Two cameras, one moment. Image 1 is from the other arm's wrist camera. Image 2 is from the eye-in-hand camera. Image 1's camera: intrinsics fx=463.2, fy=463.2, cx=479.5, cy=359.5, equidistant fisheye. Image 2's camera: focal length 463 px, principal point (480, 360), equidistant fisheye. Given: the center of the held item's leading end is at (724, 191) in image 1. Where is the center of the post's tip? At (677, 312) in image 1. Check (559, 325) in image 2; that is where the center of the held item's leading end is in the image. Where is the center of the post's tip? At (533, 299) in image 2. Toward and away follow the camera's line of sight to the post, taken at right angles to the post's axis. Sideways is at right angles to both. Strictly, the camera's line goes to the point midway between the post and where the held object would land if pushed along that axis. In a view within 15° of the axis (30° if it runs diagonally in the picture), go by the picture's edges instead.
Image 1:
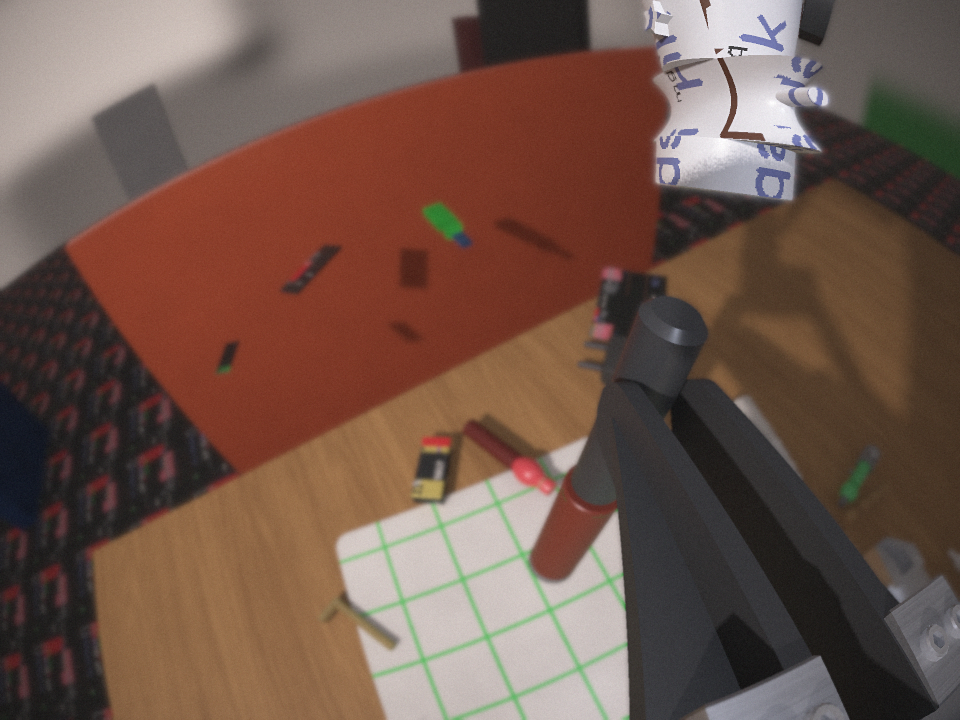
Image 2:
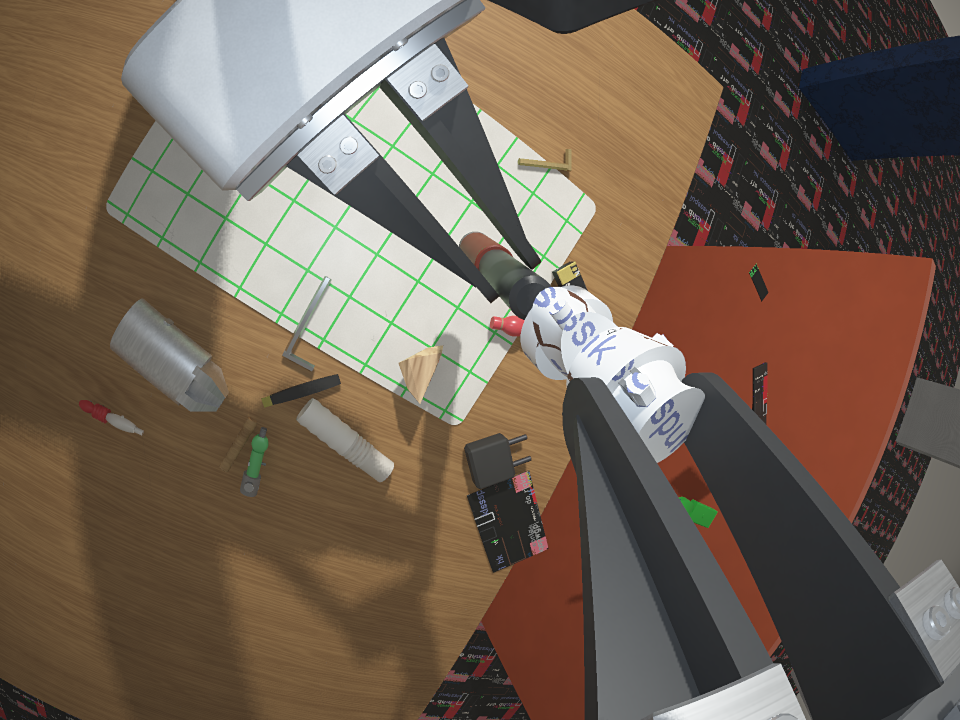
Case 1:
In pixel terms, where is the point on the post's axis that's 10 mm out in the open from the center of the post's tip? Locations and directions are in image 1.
(695, 269)

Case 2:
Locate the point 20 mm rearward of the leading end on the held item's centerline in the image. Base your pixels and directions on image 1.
(726, 76)

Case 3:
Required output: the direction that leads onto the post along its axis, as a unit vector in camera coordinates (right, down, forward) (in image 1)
[-0.09, 0.73, 0.68]

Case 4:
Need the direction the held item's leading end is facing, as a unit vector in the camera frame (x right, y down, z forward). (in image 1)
[0.02, 0.91, 0.41]

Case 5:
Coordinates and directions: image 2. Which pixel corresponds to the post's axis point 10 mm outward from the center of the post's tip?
(542, 308)

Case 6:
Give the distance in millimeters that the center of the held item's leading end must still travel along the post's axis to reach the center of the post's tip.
26.0 mm

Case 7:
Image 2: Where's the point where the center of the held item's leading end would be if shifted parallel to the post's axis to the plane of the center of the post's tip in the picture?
(533, 301)

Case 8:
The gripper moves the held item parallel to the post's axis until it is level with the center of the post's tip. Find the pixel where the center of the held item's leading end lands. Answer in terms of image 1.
(678, 311)

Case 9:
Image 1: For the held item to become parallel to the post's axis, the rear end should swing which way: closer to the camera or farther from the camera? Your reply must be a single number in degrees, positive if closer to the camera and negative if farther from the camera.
+13

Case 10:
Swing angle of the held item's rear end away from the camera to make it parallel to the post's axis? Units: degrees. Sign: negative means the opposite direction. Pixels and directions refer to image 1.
-13

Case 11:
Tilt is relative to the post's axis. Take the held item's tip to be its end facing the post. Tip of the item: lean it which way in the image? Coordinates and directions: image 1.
Left

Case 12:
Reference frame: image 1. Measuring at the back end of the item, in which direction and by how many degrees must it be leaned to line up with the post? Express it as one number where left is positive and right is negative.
-16°

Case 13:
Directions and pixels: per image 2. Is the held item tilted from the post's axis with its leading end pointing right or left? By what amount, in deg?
15° left

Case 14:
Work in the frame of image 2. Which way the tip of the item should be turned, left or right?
It should be turned to the right.
